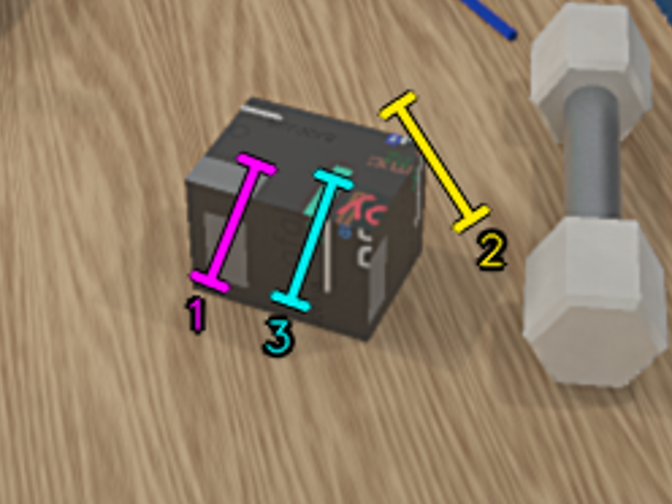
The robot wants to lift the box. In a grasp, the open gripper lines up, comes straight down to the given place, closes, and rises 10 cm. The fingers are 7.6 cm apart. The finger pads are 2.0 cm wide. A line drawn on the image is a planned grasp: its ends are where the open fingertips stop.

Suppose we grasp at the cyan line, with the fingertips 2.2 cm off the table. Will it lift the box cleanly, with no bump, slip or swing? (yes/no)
yes
